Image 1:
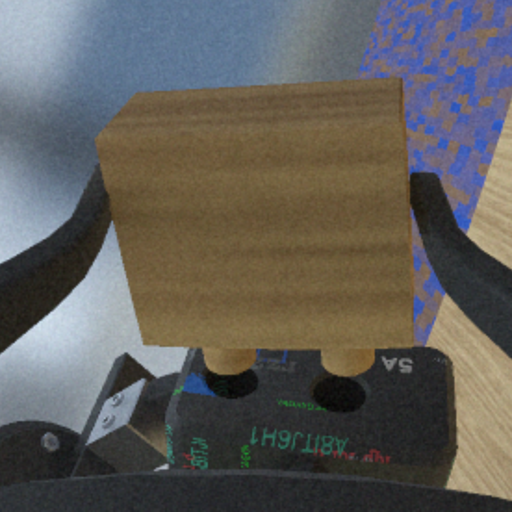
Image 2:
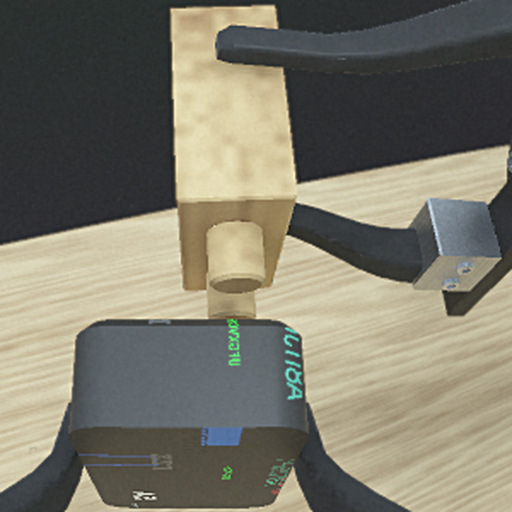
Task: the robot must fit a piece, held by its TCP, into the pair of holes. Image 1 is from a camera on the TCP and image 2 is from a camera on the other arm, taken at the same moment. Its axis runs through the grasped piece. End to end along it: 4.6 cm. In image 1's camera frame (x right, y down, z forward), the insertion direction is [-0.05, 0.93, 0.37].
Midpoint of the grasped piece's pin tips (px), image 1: [289, 361]
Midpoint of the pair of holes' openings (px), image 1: [286, 384]
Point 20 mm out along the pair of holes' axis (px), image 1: [293, 300]
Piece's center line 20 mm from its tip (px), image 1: [275, 262]
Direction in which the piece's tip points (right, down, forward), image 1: [0.12, 0.94, 0.31]
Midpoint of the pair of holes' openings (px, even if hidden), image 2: [196, 369]
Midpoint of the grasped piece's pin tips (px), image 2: [234, 304]
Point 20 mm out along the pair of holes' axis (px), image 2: [195, 260]
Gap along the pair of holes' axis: 11.9 mm
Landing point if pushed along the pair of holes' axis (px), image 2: [237, 371]
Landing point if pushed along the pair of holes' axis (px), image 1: [284, 410]

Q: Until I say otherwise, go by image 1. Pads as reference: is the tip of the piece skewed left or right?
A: Right

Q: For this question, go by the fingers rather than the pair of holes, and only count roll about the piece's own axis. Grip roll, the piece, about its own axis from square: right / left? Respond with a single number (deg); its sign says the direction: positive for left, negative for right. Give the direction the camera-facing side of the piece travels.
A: 9

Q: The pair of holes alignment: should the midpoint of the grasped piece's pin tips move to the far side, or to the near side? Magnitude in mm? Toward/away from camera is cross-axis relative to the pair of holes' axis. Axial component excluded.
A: Far side, 6.5 mm

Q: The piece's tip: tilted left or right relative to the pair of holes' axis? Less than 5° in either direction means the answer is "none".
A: Right

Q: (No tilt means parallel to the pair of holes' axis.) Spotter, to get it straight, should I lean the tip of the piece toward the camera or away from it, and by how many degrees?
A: Away from the camera, 3°

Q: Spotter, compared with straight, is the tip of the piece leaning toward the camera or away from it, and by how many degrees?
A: Toward the camera, 3°
